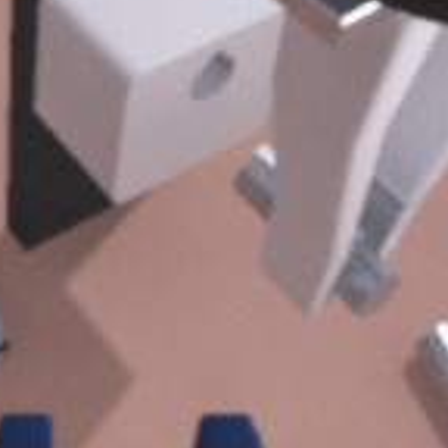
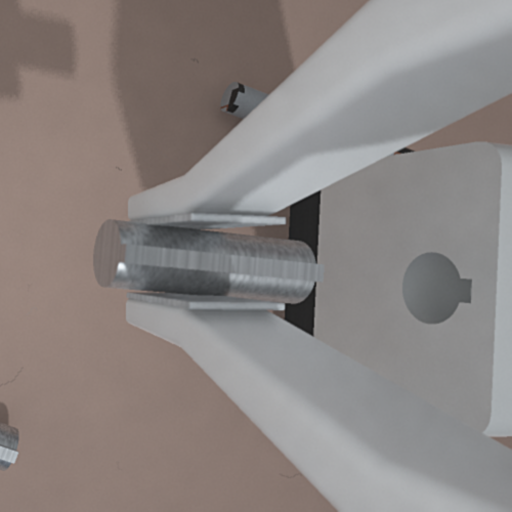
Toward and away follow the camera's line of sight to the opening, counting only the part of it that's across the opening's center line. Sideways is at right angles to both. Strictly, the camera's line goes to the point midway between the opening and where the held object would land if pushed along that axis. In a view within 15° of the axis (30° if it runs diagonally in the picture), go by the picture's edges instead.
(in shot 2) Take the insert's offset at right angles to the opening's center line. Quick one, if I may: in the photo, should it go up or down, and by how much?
Down, 2 mm

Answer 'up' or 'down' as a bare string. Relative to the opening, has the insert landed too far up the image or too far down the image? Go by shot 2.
up

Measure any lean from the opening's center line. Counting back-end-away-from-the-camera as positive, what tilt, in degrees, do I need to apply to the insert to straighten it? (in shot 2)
2 degrees

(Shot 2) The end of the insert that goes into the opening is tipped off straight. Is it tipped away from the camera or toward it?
away

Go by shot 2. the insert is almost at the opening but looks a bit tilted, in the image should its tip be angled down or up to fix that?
its tip should be angled up.

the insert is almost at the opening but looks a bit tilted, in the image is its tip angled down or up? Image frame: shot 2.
its tip is angled down.

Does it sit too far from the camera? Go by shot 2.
Yes.

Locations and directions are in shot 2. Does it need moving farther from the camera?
No.
